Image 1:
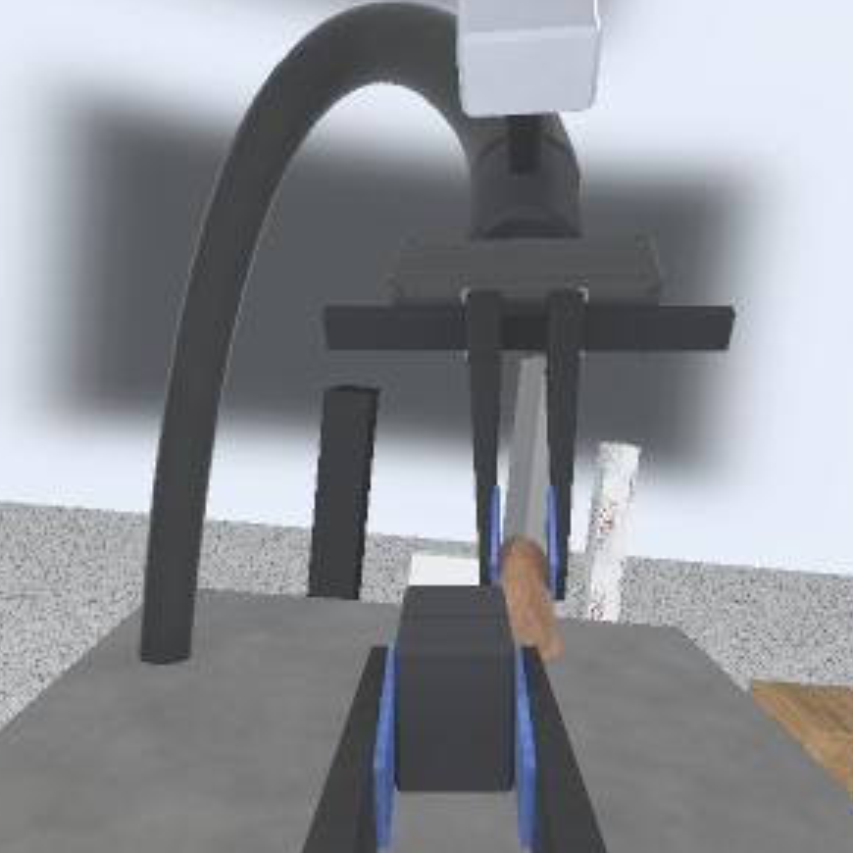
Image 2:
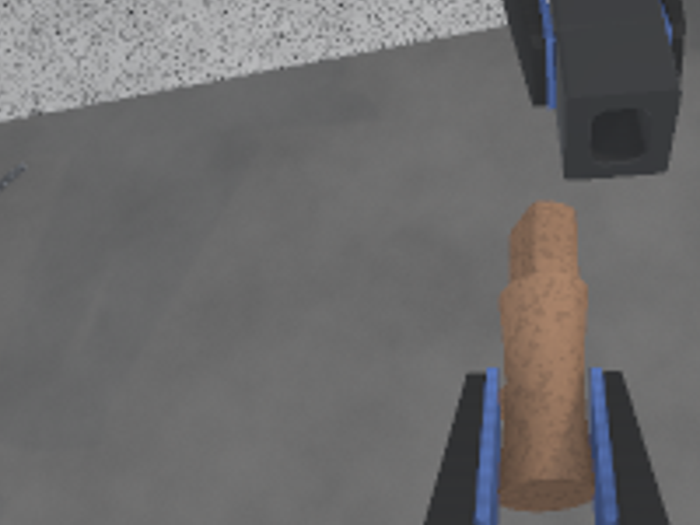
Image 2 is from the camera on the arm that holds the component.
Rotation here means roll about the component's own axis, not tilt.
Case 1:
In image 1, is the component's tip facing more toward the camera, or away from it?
toward

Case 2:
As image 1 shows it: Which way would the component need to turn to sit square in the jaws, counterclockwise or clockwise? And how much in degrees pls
clockwise, 23 deg

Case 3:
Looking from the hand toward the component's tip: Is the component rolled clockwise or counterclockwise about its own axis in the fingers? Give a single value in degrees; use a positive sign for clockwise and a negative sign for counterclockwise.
23
